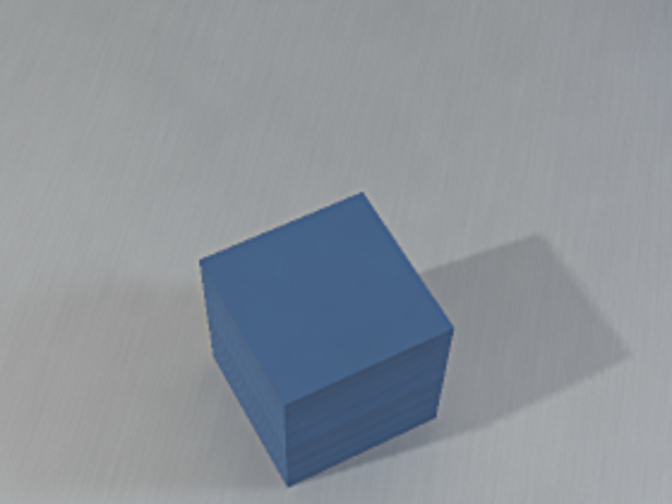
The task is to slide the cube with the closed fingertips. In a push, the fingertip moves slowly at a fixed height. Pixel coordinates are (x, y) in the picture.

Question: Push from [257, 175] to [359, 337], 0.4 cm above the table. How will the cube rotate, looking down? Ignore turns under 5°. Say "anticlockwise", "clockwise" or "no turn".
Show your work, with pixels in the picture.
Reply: In the picture, it goes mostly down.
The center of mass is at [324, 343]. Projected to the push's height, it's at [323, 377].
The push's line passes right of the center of mass.
Pushing down, right of the center of mass, turns it clockwise.
Answer: clockwise
